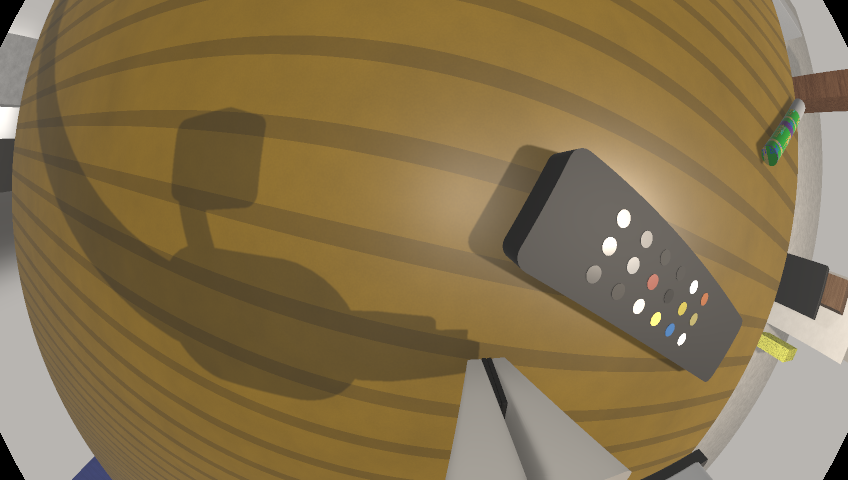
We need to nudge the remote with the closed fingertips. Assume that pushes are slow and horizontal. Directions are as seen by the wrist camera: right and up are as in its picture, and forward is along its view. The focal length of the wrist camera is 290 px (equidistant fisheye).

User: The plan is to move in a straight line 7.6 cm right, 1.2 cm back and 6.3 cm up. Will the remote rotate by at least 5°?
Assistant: Yes
